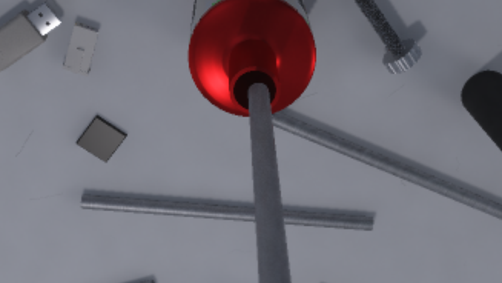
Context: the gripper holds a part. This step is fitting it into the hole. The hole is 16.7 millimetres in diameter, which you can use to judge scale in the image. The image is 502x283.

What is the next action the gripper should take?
It's lined up and straight, so guide it straight in.
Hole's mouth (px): (254, 90)
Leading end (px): (258, 92)
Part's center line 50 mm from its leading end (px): (263, 152)
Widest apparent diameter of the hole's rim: 43 px
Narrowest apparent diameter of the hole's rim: 40 px
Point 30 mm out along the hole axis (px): (257, 124)
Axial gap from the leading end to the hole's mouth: 4.4 mm
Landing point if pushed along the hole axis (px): (258, 88)
